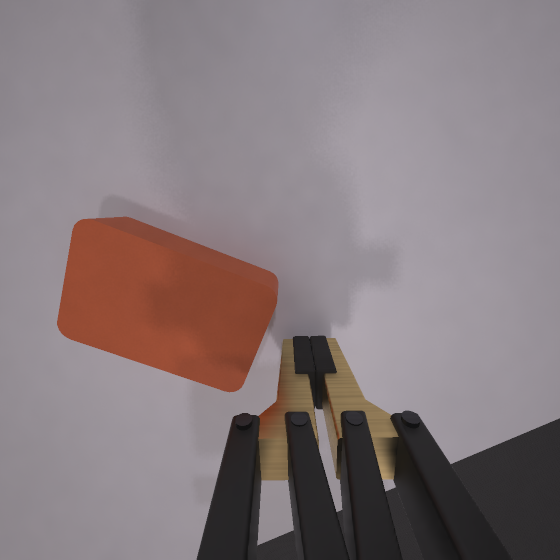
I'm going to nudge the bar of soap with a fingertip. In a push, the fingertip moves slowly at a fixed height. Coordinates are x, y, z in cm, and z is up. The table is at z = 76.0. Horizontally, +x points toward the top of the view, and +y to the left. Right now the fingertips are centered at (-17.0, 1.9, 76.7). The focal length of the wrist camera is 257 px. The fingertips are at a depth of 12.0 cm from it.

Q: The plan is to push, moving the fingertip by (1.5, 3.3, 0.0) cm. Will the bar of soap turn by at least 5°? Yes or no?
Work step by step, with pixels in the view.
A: The push goes from (309, 352) to (238, 322).
In the view, it goes mostly left.
The center of mass is at (176, 303). Projected to the push's height, it's at (180, 299).
The push's line passes through the center of mass.
Pushing left, through the center of mass, slides it with almost no turn.
Answer: No
